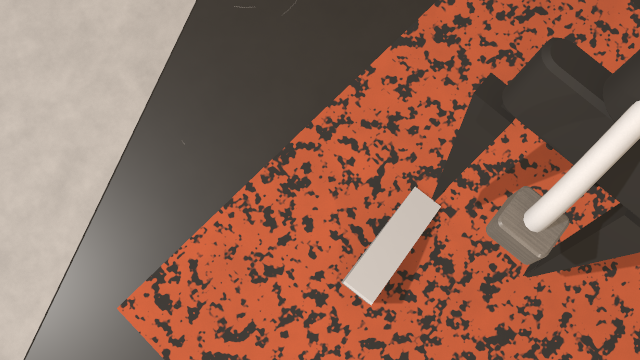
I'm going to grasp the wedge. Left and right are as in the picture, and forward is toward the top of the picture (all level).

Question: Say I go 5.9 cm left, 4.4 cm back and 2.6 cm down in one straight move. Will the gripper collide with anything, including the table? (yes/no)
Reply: no
